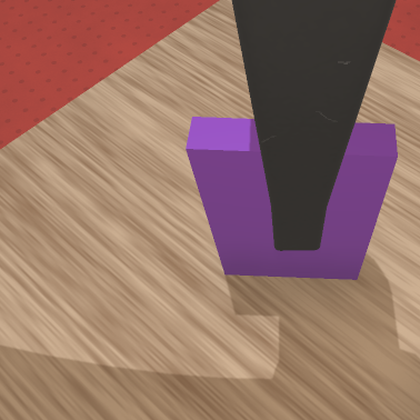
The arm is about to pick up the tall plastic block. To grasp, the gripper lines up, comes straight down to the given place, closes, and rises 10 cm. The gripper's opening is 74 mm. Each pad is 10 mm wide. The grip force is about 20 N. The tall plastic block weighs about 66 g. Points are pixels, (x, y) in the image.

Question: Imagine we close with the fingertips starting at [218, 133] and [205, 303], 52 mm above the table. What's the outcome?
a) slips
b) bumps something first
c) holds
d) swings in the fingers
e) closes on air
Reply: c
